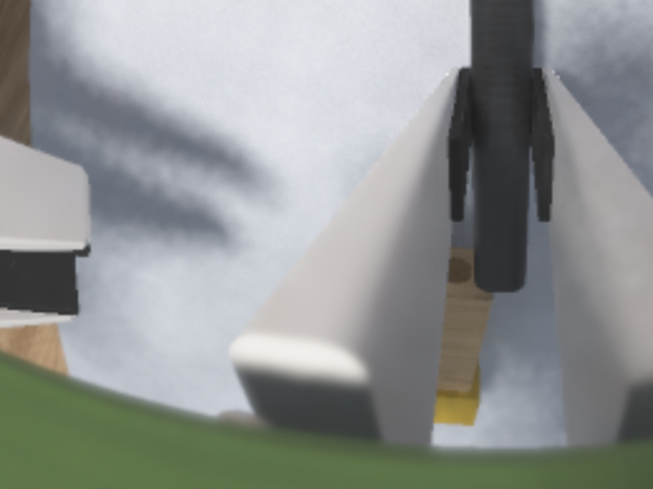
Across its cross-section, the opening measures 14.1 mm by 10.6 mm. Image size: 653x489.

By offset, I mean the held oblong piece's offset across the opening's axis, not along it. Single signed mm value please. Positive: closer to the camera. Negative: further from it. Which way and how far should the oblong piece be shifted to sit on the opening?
-5.4
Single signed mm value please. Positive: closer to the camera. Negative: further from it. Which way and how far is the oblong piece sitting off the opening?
5.4
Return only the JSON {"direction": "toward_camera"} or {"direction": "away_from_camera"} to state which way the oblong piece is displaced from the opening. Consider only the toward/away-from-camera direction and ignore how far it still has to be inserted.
{"direction": "toward_camera"}
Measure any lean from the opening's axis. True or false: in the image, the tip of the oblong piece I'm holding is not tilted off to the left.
True
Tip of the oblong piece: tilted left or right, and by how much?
Right by 10°
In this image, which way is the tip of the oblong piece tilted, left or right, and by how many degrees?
Right, 10 degrees
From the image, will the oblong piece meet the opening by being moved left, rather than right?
Yes
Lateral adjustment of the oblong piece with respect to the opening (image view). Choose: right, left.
Left
